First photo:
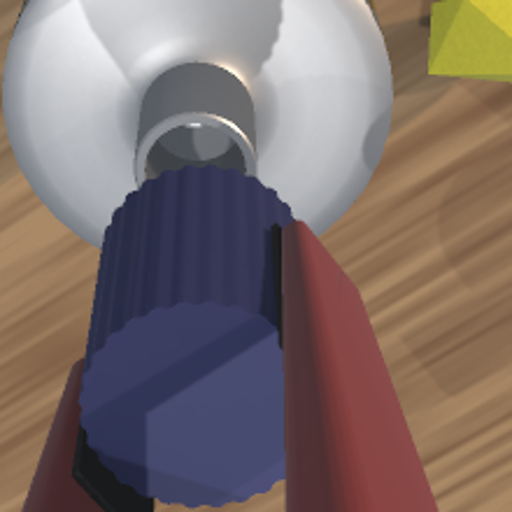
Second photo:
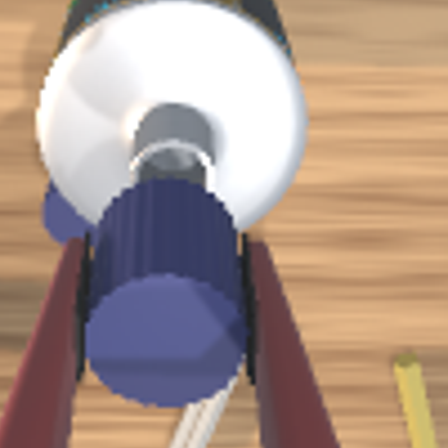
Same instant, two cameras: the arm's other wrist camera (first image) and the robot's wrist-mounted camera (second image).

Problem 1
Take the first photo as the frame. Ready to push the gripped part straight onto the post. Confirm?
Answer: No. Move the gripped part 1 mm to the left. Then slide it straight on.
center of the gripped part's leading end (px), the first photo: (203, 257)
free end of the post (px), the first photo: (195, 170)
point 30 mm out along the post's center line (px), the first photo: (189, 338)
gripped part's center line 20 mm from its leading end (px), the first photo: (200, 391)
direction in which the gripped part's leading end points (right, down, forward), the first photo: [-0.01, -0.37, 0.93]
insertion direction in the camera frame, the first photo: [-0.01, -0.37, 0.93]
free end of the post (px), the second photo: (173, 179)
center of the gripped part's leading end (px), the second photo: (166, 240)
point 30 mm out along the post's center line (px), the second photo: (174, 298)
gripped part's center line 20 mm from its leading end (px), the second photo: (165, 333)
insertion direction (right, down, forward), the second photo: [-0.01, -0.37, 0.93]
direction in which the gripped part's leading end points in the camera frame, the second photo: [-0.01, -0.37, 0.93]
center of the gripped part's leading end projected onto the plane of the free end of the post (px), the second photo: (166, 176)
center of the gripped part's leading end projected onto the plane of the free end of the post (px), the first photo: (205, 168)
